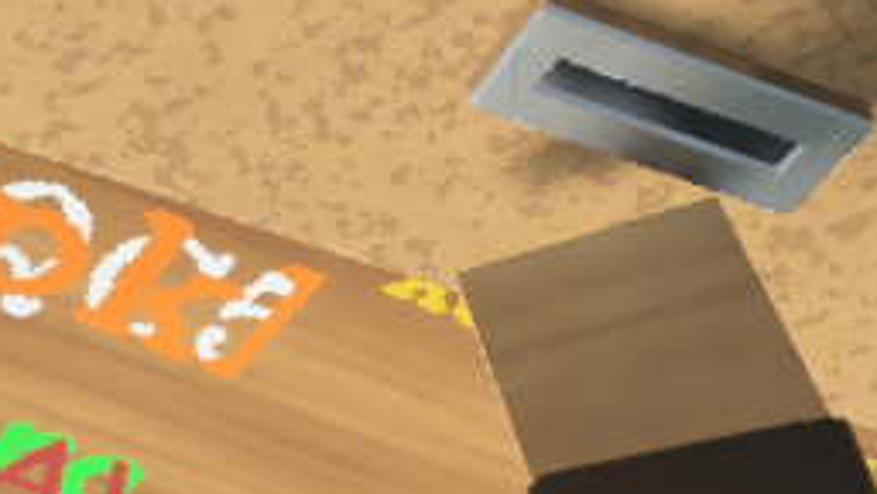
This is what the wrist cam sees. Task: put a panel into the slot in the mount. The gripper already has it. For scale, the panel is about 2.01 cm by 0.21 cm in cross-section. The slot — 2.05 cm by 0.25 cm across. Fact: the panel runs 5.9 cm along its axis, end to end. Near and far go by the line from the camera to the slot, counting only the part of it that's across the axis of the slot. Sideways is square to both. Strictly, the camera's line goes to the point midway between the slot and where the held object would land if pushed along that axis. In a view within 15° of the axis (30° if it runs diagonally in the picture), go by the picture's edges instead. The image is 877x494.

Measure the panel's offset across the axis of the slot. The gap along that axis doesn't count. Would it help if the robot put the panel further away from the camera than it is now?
No

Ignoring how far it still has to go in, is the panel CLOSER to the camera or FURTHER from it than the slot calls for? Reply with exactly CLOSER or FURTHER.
FURTHER

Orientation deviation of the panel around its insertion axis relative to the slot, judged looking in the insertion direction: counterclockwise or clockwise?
counterclockwise

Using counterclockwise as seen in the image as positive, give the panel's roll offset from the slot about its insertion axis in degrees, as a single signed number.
39

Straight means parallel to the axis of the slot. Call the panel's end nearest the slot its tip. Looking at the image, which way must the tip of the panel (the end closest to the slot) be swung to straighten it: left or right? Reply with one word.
right

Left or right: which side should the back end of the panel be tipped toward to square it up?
Left
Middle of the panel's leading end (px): (584, 242)
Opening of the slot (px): (671, 118)
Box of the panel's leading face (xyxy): [454, 193, 716, 288]
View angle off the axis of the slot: 43°
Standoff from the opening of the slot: 3.2 mm
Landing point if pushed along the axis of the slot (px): (579, 213)
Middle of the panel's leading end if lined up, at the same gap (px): (677, 147)
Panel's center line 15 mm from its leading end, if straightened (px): (607, 386)
